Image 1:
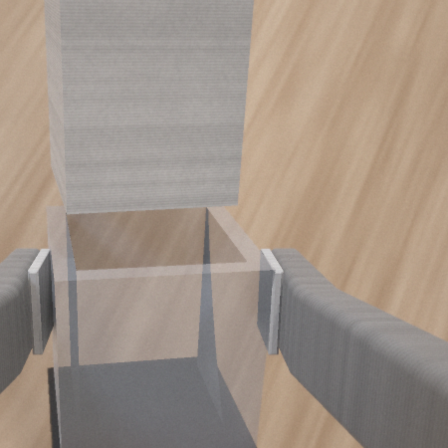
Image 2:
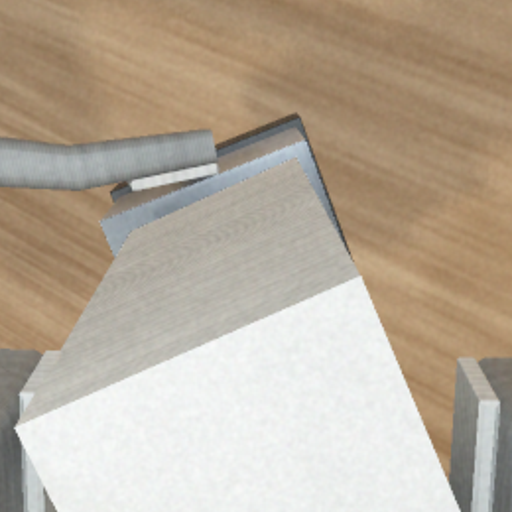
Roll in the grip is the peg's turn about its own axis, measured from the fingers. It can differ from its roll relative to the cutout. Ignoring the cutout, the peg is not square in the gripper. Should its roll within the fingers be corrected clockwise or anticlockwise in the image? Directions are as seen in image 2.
Clockwise

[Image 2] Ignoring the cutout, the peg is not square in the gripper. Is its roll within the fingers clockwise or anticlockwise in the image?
Anticlockwise

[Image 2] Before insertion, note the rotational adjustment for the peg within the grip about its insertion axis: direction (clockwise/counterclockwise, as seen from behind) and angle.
Clockwise, 25°

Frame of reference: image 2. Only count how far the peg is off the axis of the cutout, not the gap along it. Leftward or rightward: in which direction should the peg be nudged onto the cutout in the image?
Leftward

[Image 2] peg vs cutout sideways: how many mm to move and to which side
1 mm, left

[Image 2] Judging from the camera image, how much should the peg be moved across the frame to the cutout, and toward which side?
1 mm toward the left

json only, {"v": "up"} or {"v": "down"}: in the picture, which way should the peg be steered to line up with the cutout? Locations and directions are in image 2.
{"v": "down"}

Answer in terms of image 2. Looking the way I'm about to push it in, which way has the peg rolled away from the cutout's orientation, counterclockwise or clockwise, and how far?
Counterclockwise, 3°.

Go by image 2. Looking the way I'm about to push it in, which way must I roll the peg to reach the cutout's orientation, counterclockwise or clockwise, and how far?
Clockwise, 3°.
